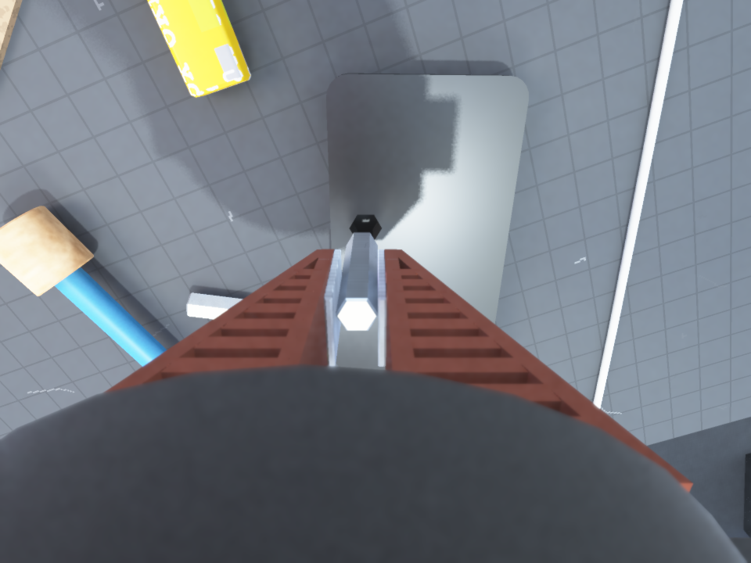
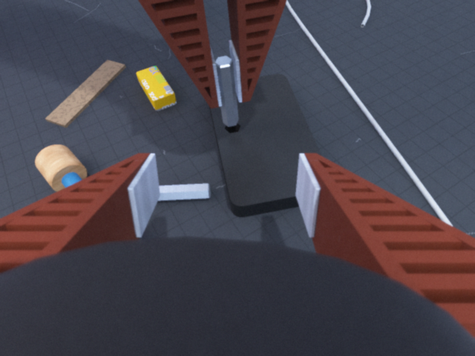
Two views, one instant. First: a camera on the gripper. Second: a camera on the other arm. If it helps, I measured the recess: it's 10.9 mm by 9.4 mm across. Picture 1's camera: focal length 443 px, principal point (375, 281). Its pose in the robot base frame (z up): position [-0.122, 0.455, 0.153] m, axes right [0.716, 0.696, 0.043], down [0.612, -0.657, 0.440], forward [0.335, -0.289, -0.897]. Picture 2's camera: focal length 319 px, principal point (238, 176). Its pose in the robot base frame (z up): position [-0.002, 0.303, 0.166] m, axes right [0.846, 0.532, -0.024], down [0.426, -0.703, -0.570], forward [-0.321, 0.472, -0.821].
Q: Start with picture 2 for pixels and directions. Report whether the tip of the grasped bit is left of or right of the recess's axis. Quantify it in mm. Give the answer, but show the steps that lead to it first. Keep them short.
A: Tip at (230, 121), recess at (232, 127)
Gap along the axis ≈ 8.0 mm
Pushed straight in, it lands at (231, 130)
Its miss has a component of 1.4 px left
Scale that way ≈ 1.54 px/mm
Offset = 1.4 / 1.54 = 0.9 mm
So: Left, 0.9 mm
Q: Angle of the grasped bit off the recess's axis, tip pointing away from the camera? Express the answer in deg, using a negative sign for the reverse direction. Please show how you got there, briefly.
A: If it were straight, the grasped bit would be seen about 45° from end-on
It's seen about 44° from end-on
Its back end leans 45 - 44 = 1° toward the camera, so its tip points away from the camera
So: 1
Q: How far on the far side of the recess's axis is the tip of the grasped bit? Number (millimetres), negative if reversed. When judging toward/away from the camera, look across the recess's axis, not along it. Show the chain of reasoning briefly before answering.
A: Picture 2: tip at (230, 121), recess at (232, 127)
Picture 1: tip at (362, 244), recess at (365, 228)
Let g be the gap along the axis, d the offset away from picture 2's camera, and s the offset to the right in picture 2
s ≈ -0.9 mm
In picture 2 it looks 3.4 mm out along the axis: 0.69 g + 0.72 d = 3.4
In picture 1 it looks 5.1 mm out along the axis: 0.33 g - 0.92 d + 0.2 s = 5.1
Solving: g = 7.9 mm, d = -2.9 mm
So: -2.9
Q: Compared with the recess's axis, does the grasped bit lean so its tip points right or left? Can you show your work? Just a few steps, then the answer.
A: Tip at (230, 121)
30 mm back along its center line: (226, 83)
If it were straight, that would be at (228, 83)
The difference has a component of 2.3 px left
At about 1.82 px/mm, that's 2.3 / 1.82 = 1.3 mm
Its back end leans asin(1.3 / 30) = 2° that way, so its tip points right
So: Right
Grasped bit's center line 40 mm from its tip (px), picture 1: (357, 306)
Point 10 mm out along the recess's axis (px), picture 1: (366, 239)
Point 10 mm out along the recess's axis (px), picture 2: (232, 116)
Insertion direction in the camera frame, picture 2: [0.02, 0.57, 0.82]
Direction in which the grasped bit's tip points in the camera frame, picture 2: [0.07, 0.56, 0.82]
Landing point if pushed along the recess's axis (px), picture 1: (361, 236)
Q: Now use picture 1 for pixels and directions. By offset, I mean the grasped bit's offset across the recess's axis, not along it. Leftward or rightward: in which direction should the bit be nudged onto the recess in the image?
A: Rightward
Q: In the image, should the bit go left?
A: No
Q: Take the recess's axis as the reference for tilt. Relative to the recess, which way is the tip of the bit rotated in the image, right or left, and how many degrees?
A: Right, 2 degrees
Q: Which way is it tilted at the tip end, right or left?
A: right
